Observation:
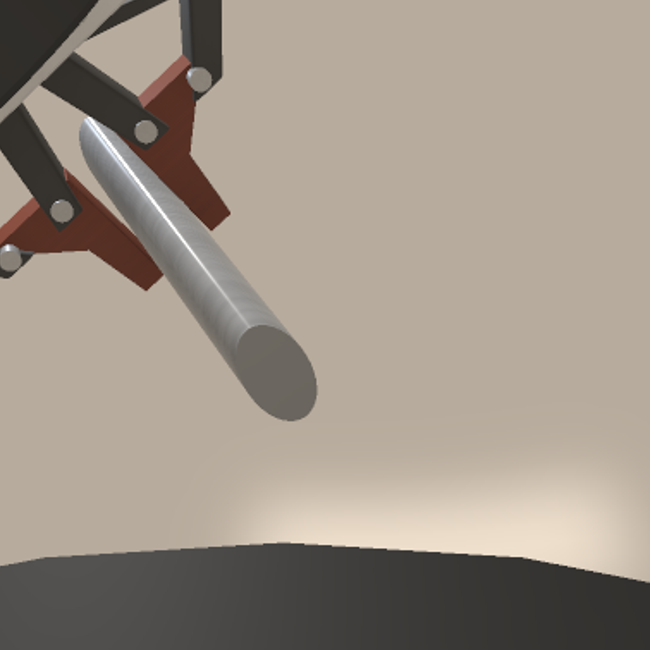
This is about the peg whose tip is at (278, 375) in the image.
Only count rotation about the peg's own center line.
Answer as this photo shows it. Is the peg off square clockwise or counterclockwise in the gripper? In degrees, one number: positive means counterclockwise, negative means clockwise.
-11

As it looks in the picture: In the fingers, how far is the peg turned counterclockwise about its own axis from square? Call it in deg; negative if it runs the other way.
-11

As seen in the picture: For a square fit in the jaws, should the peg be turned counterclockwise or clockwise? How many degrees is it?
11° counterclockwise
